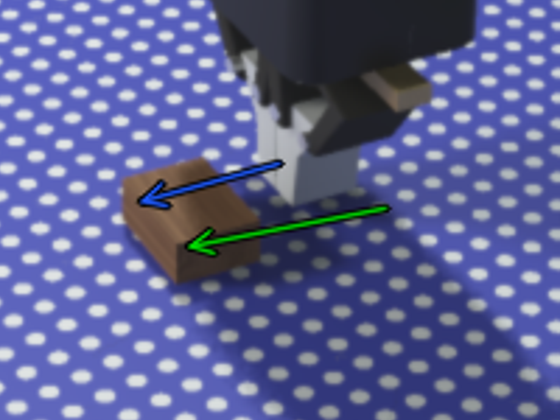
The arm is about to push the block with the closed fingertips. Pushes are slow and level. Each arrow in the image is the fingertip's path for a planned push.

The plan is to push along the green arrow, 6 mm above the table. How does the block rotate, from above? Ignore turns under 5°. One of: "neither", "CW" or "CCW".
CW
